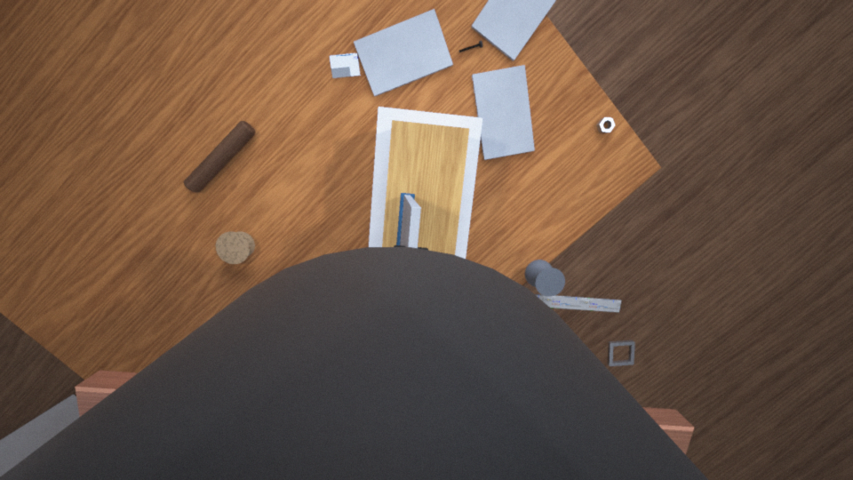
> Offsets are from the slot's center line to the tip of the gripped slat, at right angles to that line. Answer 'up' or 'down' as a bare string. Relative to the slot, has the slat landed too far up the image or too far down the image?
up
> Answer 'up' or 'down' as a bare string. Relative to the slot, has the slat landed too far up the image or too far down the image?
up
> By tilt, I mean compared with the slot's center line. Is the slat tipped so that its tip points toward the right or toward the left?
Its tip points toward the left.
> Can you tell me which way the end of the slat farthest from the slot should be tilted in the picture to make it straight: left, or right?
Left
